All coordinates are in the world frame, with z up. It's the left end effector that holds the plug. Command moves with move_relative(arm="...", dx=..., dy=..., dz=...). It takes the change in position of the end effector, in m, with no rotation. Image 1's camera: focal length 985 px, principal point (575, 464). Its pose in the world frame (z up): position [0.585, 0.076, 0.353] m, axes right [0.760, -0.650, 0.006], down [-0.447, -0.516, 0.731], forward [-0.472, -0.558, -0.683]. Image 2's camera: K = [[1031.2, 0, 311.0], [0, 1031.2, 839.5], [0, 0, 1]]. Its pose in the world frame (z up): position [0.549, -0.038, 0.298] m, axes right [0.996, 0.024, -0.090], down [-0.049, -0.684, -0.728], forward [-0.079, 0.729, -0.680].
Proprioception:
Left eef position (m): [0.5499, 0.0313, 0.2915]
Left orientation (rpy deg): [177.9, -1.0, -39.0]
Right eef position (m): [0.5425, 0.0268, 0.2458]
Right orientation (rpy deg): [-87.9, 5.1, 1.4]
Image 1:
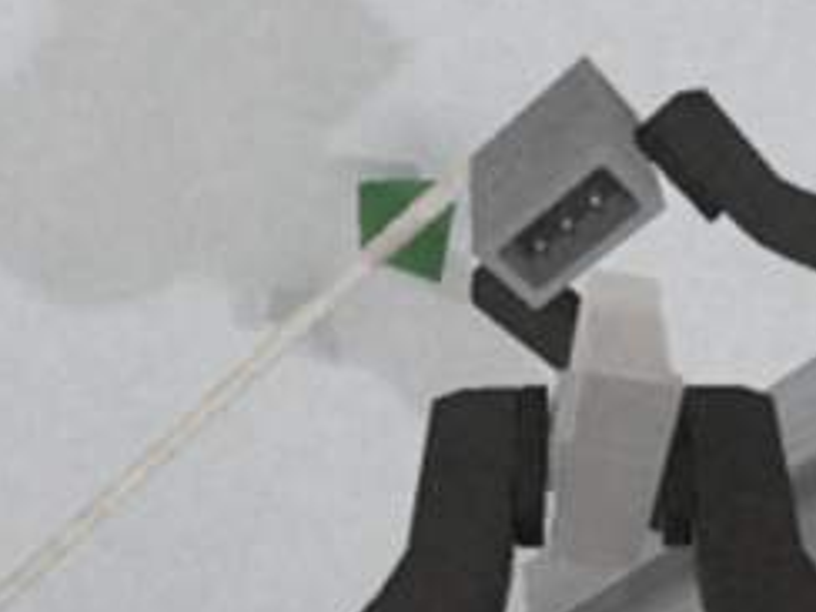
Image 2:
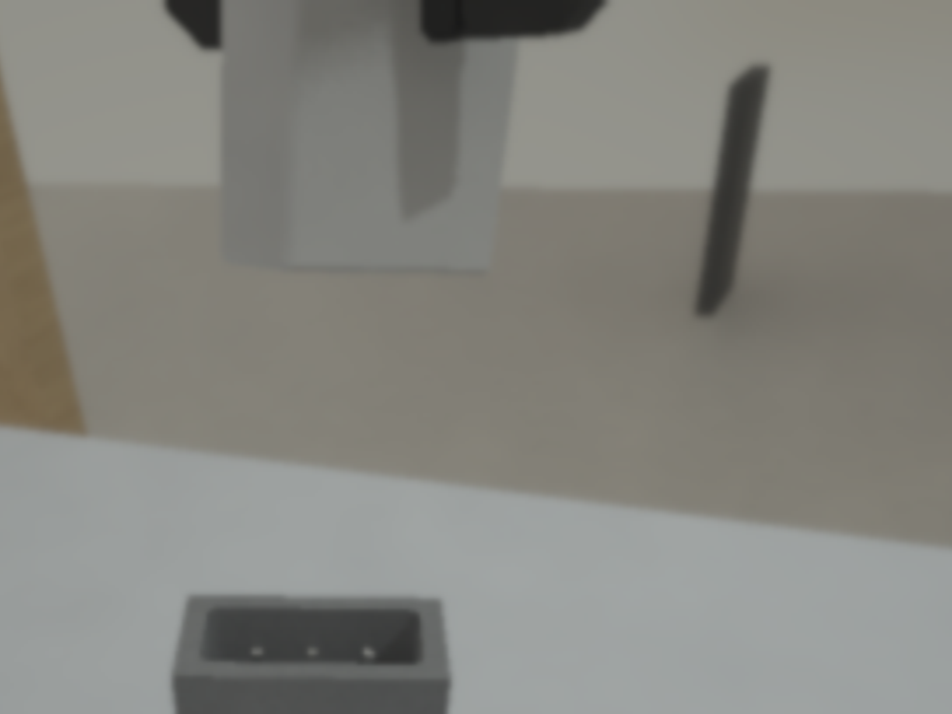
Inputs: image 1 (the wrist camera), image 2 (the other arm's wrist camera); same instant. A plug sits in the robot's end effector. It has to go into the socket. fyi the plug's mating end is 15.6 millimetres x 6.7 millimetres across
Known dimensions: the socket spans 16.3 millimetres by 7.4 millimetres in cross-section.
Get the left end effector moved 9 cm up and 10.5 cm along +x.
move_relative(arm="left", dx=0.1050, dy=0.0000, dz=0.0900)
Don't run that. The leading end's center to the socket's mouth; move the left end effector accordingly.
move_relative(arm="left", dx=-0.0049, dy=0.0001, dz=-0.0243)
